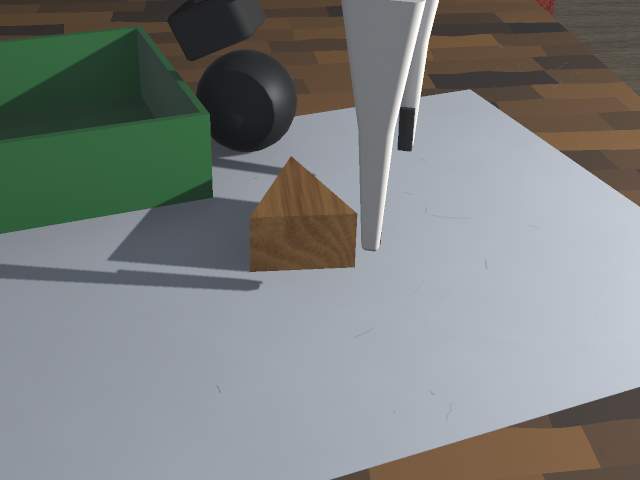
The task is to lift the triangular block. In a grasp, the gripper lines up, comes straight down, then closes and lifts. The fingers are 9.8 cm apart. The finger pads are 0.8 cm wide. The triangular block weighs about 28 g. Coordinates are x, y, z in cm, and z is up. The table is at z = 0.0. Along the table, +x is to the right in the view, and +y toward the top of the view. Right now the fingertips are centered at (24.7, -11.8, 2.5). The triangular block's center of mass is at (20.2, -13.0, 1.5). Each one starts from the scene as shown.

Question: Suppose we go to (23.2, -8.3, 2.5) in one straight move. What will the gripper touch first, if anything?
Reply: The triangular block

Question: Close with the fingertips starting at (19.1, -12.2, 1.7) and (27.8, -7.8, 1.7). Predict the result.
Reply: A finger hits the triangular block on the way in.

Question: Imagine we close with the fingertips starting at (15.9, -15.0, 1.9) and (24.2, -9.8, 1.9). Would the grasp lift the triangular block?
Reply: Yes

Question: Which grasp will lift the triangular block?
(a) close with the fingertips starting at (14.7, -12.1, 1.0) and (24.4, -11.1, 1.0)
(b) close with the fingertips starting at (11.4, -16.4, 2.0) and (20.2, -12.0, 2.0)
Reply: (a)

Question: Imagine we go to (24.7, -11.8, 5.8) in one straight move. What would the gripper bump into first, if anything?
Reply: Nothing

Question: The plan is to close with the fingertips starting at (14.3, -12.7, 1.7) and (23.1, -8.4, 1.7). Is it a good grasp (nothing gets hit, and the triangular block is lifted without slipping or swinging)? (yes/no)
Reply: yes
